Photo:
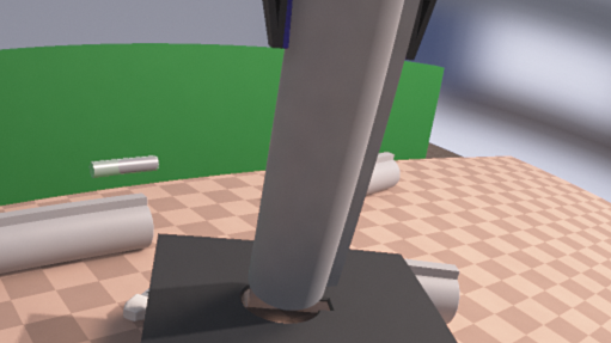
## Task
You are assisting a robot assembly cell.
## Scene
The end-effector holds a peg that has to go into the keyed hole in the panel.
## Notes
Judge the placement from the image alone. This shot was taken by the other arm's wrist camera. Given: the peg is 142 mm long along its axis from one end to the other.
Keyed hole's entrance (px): (280, 300)
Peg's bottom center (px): (286, 282)
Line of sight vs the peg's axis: 46.3°
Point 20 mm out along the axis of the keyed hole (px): (287, 263)
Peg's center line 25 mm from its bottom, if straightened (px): (294, 233)
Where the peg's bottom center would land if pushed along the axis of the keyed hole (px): (282, 301)
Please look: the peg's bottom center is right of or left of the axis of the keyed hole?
Right
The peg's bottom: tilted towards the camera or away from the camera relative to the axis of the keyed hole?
Away
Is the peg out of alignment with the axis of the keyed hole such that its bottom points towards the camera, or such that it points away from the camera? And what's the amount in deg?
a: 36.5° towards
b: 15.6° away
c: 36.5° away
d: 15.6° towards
b
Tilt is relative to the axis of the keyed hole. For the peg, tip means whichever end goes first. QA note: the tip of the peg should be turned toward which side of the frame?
Right
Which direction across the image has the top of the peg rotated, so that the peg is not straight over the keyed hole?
Right
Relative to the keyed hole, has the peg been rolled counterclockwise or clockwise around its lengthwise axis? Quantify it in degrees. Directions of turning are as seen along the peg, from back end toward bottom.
8.7° counterclockwise
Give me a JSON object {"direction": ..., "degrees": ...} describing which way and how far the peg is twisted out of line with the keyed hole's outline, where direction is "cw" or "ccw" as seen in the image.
{"direction": "ccw", "degrees": 8.7}
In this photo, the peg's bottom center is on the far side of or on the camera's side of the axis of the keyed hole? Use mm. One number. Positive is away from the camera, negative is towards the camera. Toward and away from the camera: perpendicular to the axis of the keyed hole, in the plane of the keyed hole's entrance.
-0.2
